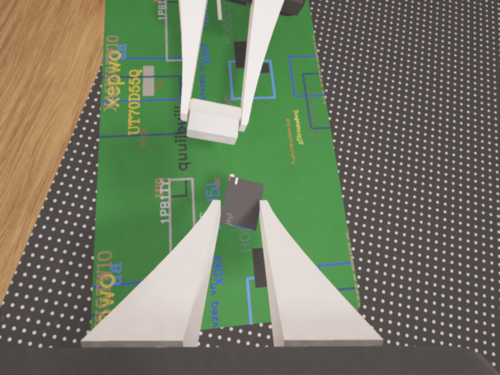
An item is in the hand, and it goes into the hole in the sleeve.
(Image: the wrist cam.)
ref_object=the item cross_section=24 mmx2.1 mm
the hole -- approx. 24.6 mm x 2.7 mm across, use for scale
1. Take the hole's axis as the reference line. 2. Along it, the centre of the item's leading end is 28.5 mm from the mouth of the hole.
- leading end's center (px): (246, 180)
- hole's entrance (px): (211, 137)
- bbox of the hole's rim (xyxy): [193, 133, 229, 141]
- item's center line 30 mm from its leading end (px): (238, 224)
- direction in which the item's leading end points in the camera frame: [0.18, -0.93, 0.32]
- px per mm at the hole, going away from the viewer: 0.7
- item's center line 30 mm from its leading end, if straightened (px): (242, 224)
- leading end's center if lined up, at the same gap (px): (206, 176)
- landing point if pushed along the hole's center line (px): (250, 142)
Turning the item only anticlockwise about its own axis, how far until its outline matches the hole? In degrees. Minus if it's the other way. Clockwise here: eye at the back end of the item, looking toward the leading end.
-4
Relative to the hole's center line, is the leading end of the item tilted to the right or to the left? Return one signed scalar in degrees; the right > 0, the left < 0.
6
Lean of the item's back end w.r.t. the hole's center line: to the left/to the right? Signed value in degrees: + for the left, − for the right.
6
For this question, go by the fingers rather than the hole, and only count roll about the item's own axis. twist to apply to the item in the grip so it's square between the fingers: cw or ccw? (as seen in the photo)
ccw
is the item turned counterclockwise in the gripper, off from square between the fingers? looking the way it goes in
no
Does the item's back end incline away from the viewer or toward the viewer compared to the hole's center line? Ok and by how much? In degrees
0°
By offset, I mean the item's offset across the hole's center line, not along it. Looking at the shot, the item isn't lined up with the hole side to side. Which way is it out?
Right
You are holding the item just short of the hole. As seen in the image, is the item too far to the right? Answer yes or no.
Yes
